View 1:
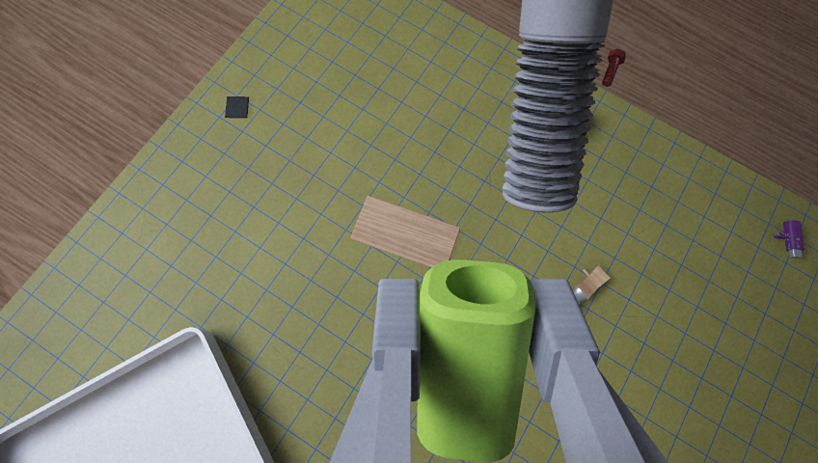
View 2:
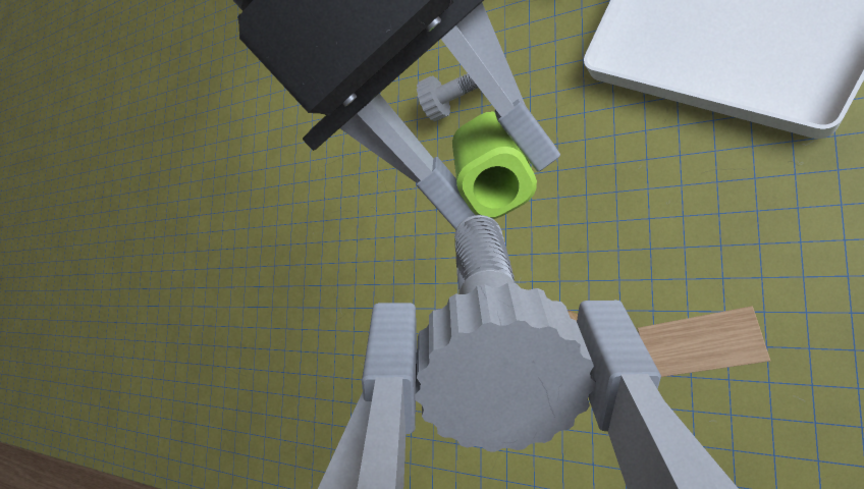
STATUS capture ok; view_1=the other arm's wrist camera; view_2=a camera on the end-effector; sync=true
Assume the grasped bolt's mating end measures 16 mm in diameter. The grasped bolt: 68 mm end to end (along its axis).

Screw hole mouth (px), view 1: (480, 283)
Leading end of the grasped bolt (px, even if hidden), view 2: (478, 235)
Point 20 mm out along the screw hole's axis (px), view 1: (488, 205)
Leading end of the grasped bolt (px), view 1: (538, 198)

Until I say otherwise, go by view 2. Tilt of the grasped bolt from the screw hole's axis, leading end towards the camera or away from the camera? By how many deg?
0.0 degrees
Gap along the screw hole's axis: 21.4 mm
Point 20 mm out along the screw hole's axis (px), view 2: (503, 213)
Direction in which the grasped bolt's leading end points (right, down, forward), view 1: [-0.01, 0.89, 0.45]
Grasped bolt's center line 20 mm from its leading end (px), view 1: (552, 104)

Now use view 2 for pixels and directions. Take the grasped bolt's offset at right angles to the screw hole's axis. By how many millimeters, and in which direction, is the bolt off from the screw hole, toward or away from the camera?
5.3 mm away from the camera

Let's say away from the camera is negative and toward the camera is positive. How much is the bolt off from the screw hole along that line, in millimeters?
-5.3 mm
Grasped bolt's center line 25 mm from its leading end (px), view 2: (485, 278)
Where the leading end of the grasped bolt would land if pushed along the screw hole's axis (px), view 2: (473, 206)
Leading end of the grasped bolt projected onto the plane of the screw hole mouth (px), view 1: (527, 282)
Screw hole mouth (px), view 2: (496, 187)
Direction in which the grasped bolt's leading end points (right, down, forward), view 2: [-0.01, -0.50, 0.86]

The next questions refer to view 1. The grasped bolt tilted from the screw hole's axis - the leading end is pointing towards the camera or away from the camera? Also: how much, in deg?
0.0 degrees

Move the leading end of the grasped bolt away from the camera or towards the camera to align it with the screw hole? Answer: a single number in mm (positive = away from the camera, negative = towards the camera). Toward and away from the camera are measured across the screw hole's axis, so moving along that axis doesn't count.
-3.1
